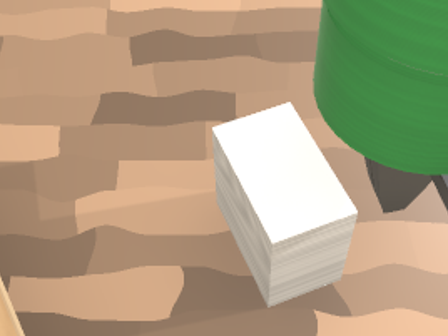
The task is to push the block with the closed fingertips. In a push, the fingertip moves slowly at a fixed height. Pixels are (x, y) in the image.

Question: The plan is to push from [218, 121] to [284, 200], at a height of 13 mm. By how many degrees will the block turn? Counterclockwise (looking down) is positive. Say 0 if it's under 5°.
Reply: -9
